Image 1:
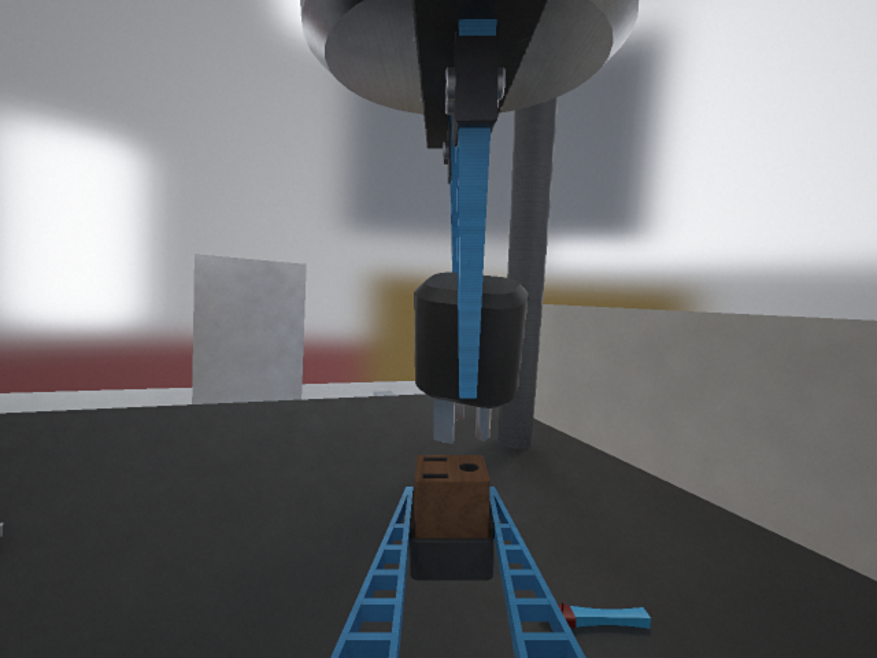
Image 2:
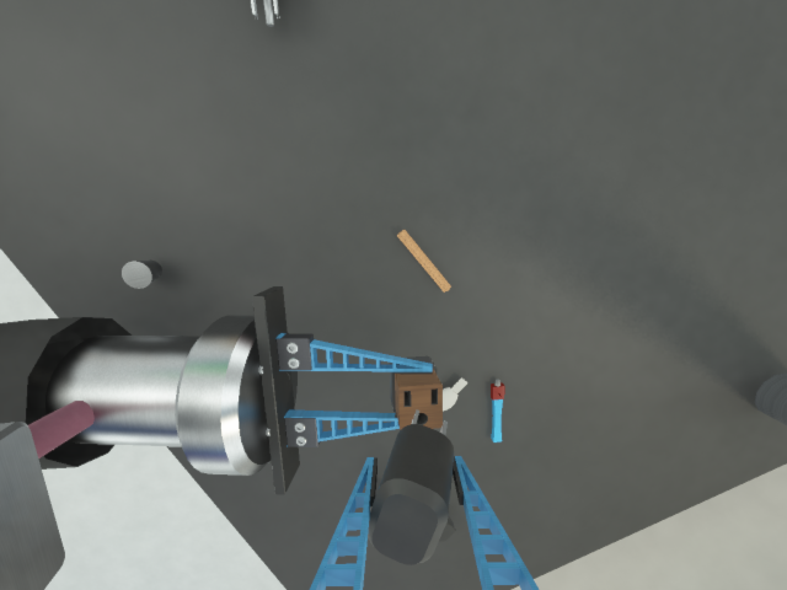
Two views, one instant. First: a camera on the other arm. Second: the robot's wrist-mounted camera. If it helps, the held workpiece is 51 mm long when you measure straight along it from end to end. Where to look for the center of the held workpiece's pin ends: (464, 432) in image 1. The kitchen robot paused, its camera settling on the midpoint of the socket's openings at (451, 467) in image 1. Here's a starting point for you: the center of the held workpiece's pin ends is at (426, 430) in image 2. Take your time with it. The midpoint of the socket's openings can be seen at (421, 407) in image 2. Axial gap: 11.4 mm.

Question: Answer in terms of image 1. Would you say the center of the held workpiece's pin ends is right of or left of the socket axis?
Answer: right

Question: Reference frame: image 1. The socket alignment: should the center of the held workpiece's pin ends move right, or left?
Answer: left

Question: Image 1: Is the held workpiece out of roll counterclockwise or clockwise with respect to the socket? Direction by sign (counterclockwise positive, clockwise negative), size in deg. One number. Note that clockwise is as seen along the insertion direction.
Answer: -17.9

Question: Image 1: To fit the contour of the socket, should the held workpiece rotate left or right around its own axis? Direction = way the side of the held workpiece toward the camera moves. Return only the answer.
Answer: right

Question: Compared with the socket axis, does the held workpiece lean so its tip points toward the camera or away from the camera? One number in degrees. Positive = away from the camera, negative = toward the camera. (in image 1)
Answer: 18.9

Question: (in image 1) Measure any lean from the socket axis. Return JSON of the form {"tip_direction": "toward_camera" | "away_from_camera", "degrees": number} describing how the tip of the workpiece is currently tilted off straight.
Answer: {"tip_direction": "away_from_camera", "degrees": 18.9}
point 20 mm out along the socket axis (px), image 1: (451, 407)
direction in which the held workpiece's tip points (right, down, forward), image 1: [-0.01, 0.92, 0.39]
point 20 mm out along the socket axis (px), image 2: (429, 433)
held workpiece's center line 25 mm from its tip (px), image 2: (417, 470)
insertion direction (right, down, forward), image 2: [-0.10, -0.21, 0.97]
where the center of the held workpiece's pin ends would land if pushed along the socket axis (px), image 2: (421, 416)
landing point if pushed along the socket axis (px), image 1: (464, 466)
